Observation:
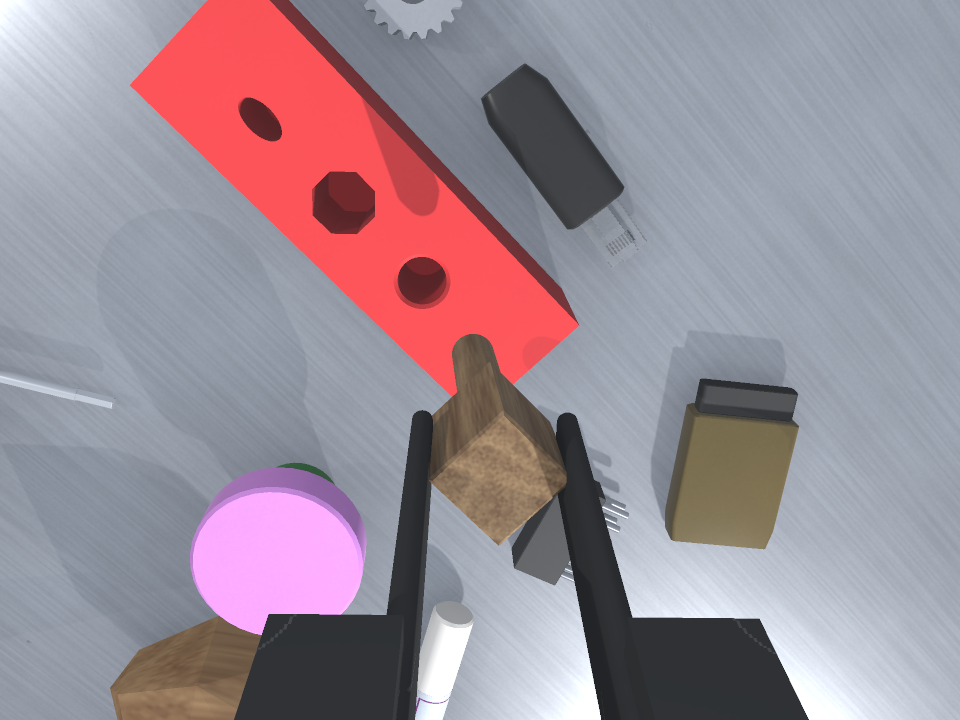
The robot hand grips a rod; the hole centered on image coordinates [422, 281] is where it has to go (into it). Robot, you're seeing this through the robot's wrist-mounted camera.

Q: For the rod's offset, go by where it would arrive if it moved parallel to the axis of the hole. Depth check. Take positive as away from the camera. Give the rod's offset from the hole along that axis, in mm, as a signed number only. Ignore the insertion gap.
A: +12.3

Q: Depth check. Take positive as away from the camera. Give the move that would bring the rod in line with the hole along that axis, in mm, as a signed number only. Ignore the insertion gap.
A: -12.3

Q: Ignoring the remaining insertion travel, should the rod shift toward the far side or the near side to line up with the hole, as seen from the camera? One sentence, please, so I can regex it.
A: It should shift toward the near side.

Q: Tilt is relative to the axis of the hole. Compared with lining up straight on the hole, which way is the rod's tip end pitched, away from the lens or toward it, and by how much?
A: Away from the lens, 3°

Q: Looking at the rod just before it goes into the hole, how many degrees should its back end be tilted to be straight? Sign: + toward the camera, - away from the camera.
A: -3°

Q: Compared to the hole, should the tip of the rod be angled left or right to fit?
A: Right.

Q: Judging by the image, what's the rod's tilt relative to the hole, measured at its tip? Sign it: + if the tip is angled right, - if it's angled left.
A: -2°

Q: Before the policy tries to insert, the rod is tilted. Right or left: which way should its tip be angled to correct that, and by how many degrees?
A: Right, 2 degrees

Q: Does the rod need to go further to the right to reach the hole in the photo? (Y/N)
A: N
